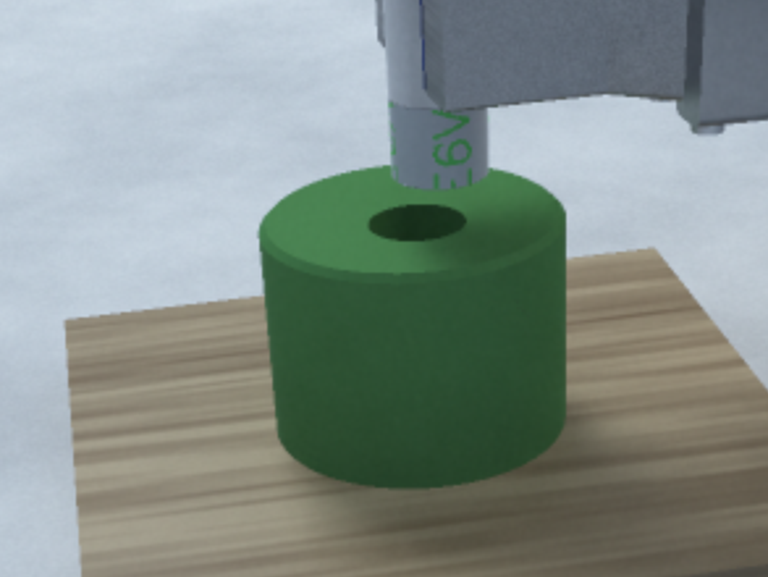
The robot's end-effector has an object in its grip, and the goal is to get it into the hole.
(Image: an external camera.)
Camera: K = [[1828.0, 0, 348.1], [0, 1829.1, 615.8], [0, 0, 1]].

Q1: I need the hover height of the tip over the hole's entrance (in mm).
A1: 7.7 mm

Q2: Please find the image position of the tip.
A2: x=440, y=174

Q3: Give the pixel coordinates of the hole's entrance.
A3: x=416, y=222

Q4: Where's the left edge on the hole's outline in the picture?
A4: x=367, y=224

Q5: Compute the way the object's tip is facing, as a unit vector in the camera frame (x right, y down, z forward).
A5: [0.06, 0.83, 0.55]

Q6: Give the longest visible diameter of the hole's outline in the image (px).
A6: 98 px

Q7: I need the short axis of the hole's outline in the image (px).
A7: 37 px

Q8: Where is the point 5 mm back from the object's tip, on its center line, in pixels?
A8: x=439, y=140

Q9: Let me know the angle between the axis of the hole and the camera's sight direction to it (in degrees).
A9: 68°

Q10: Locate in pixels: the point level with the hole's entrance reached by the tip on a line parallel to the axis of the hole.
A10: x=442, y=224

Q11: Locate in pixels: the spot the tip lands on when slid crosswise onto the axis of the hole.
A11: x=414, y=172

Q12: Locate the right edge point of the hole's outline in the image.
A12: x=466, y=219

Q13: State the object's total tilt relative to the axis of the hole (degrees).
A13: 0°
